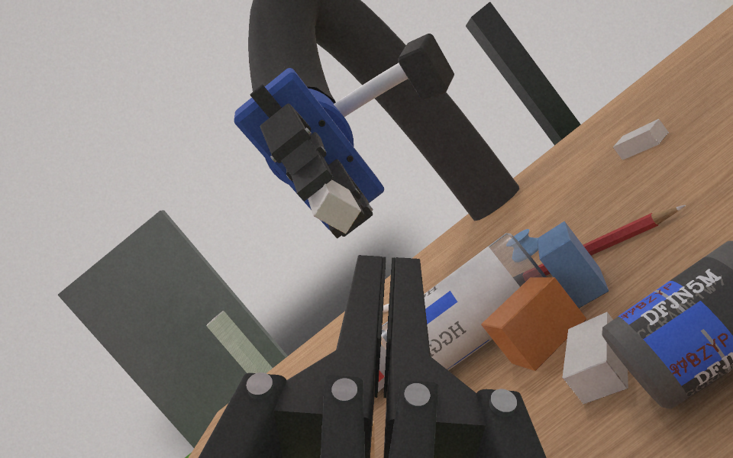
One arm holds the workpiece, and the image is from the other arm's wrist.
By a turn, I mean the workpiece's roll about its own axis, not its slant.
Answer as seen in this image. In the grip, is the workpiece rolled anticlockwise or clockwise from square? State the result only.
Anticlockwise

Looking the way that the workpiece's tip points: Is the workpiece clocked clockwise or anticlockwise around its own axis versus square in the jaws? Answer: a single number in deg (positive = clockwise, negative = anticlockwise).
19

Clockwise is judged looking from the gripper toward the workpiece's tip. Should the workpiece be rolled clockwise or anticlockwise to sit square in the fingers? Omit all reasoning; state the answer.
Anticlockwise
